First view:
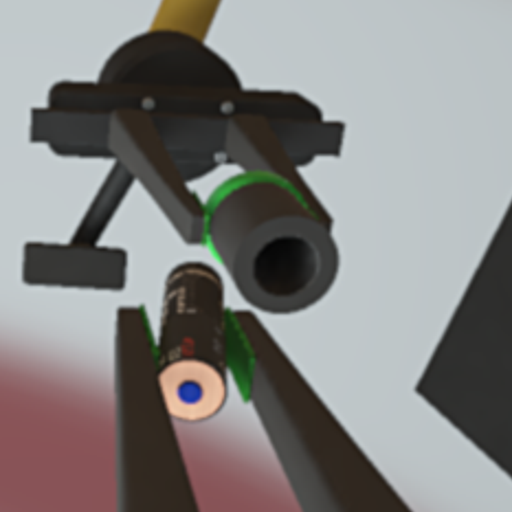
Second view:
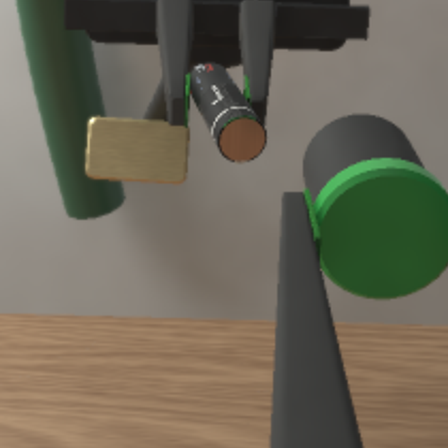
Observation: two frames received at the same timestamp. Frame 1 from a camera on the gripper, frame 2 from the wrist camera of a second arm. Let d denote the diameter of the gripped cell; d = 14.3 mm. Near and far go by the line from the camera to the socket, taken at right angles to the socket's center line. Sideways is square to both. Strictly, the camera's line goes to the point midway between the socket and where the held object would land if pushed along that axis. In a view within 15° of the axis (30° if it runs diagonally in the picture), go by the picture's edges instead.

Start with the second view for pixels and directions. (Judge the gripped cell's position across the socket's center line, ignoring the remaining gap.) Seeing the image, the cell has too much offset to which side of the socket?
The left
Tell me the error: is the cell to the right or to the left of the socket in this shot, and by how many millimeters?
To the left, 28.2 millimeters
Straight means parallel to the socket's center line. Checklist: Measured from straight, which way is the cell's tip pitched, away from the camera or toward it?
The tip is pitched 4.0° away from the camera.
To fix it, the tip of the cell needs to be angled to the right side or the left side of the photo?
It needs to be angled to the left side.
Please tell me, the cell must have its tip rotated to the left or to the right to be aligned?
To the left.
